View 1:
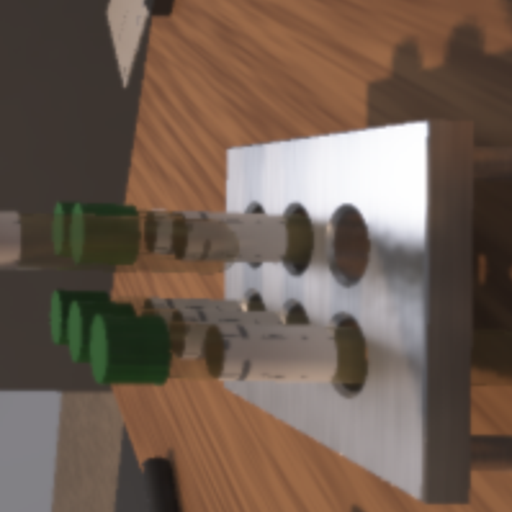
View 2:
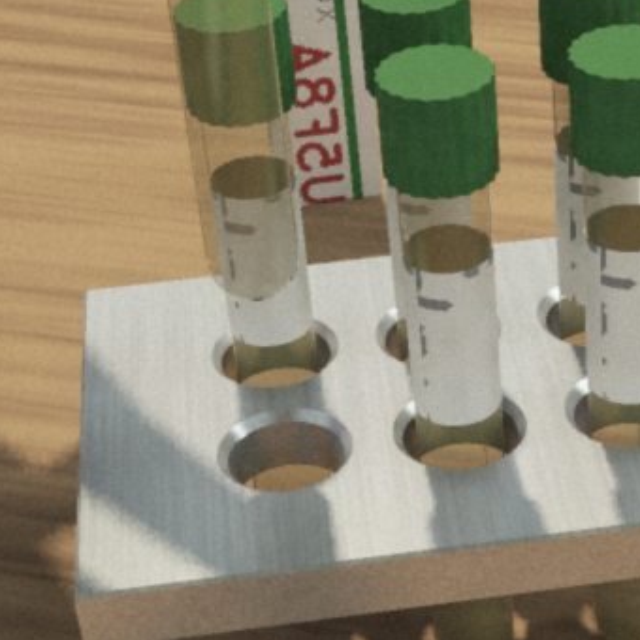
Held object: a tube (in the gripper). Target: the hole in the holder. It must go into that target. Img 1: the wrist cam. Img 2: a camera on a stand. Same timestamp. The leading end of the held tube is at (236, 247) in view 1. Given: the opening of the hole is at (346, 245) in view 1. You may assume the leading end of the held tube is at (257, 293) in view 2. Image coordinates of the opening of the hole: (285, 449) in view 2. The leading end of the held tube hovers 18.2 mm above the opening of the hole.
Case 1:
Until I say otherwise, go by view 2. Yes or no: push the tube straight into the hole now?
Yes. It's lined up and straight, so push it straight in.
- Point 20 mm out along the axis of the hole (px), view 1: (224, 241)
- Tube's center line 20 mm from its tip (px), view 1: (112, 243)
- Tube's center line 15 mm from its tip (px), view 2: (239, 155)
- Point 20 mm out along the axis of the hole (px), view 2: (262, 281)
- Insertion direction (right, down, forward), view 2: [0.04, 0.81, 0.58]
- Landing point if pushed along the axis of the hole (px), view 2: (278, 445)
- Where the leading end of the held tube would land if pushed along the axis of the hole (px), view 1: (348, 250)
